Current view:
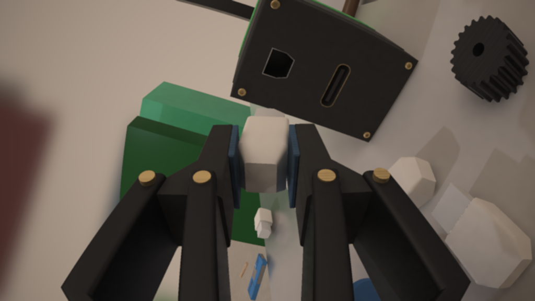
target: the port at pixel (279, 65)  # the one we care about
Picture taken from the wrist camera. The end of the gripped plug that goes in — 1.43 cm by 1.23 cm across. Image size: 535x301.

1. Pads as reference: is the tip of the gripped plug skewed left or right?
Right

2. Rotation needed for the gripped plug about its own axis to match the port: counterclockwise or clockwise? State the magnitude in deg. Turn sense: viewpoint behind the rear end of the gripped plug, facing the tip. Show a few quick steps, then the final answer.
Across its tip, its midline runs from [257, 122] to [284, 123]
Matched to the port, that would run from [257, 118] to [283, 128]
So it's rolled about 21° counterclockwise
Final answer: Clockwise, 21°

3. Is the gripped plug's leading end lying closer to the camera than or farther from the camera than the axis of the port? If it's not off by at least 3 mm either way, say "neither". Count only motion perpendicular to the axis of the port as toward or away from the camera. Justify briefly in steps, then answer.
Tip at [270, 123], port at [279, 65]
Gap along the axis ≈ 33.9 mm
Pushed straight in, it lands at [269, 91]
Its miss has a component of 25.5 px farther from the camera
Scale that way ≈ 1.71 px/mm
Offset = 25.5 / 1.71 = 14.9 mm
Final answer: Farther

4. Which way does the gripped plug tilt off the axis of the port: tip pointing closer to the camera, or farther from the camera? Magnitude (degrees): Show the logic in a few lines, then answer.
Tip at [270, 123]
30 mm back along its center line: [264, 159]
If it were straight, that would be at [272, 166]
The difference has a component of 6.9 px closer to the camera
At about 2.18 px/mm, that's 6.9 / 2.18 = 3.2 mm
Its rear end leans asin(3.2 / 30) = 6° that way, so its tip points farther from the camera
Final answer: Farther, 6°

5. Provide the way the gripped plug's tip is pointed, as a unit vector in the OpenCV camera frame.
[0.09, -0.52, 0.85]
